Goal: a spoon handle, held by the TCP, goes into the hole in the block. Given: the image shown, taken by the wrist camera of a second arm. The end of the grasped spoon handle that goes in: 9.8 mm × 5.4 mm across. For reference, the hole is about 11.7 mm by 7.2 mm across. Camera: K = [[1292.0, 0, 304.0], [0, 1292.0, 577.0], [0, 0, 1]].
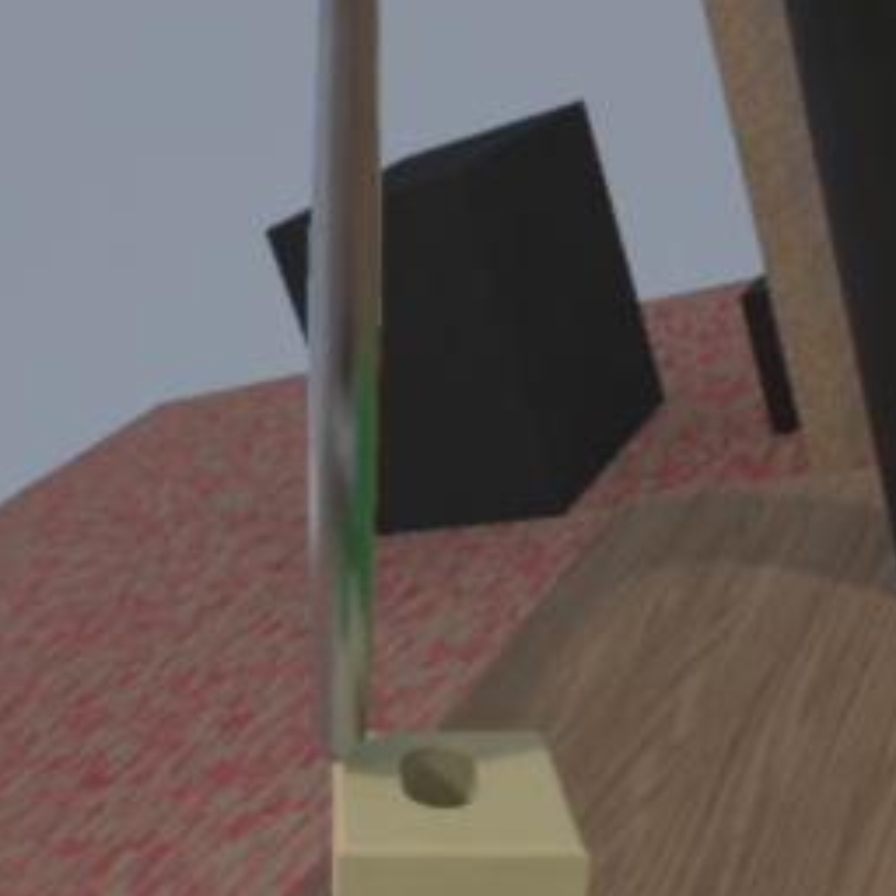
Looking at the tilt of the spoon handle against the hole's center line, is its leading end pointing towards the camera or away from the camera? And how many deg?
12.2 degrees away

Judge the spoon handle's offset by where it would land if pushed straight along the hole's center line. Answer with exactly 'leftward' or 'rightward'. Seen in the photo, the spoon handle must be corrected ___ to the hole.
rightward

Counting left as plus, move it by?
-9.4 mm

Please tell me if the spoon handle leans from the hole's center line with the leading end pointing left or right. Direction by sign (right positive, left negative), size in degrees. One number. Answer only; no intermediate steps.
-0.6

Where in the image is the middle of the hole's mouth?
(439, 776)

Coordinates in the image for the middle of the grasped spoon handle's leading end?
(339, 743)

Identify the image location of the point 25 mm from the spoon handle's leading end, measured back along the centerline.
(342, 509)

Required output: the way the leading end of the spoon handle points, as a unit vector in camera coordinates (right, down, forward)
[0.00, 0.85, 0.53]

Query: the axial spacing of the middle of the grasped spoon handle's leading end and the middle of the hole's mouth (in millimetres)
2.2

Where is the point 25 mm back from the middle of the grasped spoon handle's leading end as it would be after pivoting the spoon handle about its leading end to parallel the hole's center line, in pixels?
(342, 485)

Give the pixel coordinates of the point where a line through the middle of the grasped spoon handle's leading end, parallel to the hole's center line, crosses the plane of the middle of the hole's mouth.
(339, 764)
